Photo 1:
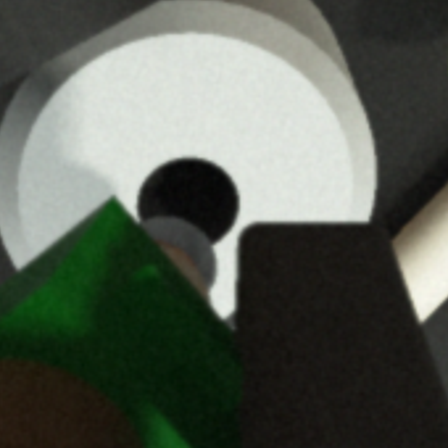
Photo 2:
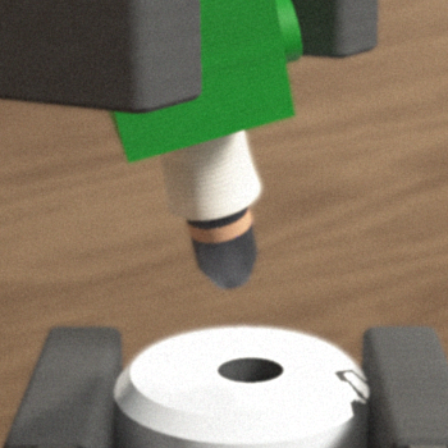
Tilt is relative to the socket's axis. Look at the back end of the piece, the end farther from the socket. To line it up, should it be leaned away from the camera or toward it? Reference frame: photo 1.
Away
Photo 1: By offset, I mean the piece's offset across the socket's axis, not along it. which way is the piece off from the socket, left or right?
left
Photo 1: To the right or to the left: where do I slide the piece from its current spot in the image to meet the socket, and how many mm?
To the right, 1.1 mm
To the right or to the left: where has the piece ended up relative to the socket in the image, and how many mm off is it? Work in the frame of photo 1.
To the left, 1.1 mm
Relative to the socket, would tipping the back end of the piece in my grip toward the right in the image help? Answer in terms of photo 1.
Yes
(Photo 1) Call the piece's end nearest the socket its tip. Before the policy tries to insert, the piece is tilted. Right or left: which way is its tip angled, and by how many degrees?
Right, 17 degrees
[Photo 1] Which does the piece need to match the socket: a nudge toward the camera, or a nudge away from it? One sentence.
It needs a nudge away from the camera.
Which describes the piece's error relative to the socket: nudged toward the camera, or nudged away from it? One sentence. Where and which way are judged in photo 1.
It's nudged toward the camera.
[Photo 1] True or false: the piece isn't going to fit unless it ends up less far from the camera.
False
